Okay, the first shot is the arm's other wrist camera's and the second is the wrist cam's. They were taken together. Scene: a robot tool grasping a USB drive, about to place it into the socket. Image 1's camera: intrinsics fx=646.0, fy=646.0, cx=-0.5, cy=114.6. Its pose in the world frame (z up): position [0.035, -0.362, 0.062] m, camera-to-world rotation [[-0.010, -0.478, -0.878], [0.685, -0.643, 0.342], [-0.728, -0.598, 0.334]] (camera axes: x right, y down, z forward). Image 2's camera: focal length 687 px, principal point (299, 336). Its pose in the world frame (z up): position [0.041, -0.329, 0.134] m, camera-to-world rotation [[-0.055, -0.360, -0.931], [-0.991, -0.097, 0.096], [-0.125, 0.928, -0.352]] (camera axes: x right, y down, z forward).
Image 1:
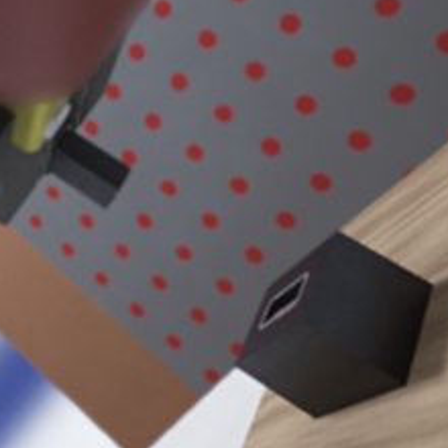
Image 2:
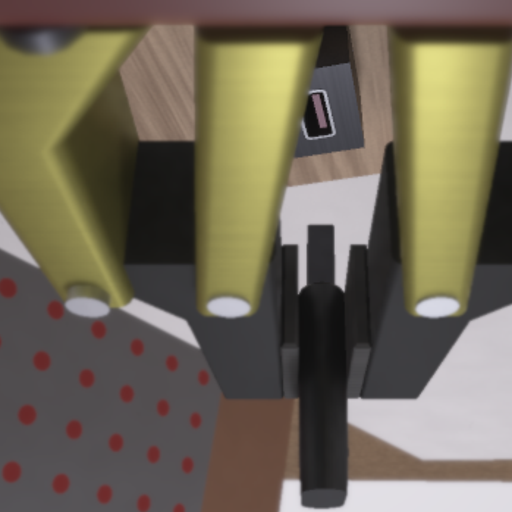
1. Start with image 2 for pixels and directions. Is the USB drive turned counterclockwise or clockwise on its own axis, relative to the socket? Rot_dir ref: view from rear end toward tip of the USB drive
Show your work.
Across its tip, its midline runs from (306, 242) to (332, 242)
Matched to the socket, that would run from (307, 244) to (332, 241)
So it's rolled about 11° clockwise
So: Clockwise

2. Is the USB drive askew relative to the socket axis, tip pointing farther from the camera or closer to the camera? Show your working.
Tip at (319, 242)
30 mm back along its center line: (322, 406)
If it were straight, that would be at (328, 407)
The difference has a component of 1.6 px closer to the camera
At about 1.83 px/mm, that's 1.6 / 1.83 = 0.9 mm
Its rear end leans asin(0.9 / 30) = 2° that way, so its tip points farther from the camera
So: Farther

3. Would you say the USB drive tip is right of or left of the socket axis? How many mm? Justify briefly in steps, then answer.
Tip at (319, 242), socket at (315, 115)
Gap along the axis ≈ 30.6 mm
Pushed straight in, it lands at (312, 104)
Its miss has a component of 2.1 px left
Scale that way ≈ 5.14 px/mm
Offset = 2.1 / 5.14 = 0.4 mm
So: Left, 0.4 mm

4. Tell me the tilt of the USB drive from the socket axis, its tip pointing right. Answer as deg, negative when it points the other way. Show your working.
Tip at (319, 242)
30 mm back along its center line: (322, 406)
If it were straight, that would be at (328, 407)
The difference has a component of 6.0 px left
At about 6.33 px/mm, that's 6.0 / 6.33 = 0.9 mm
Its rear end leans asin(0.9 / 30) = 2° that way, so its tip points right
So: 2

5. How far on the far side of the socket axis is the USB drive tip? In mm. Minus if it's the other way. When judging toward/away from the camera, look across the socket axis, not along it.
-3.3

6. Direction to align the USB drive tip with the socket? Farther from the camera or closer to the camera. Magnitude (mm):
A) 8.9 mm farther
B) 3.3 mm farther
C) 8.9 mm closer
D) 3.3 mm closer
B
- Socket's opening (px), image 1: (283, 302)
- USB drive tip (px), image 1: (119, 190)
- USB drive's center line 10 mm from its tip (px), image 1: (68, 157)
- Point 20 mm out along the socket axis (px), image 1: (170, 233)
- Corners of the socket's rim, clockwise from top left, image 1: (271, 302), (307, 274), (296, 302), (260, 327)
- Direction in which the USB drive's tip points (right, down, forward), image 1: [0.81, 0.54, -0.24]
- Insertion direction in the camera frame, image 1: [0.83, 0.50, -0.25]
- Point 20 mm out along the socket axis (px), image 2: (319, 201)
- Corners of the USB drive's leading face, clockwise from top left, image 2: (307, 223), (334, 223), (331, 260), (306, 260)
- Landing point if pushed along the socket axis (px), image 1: (292, 295)
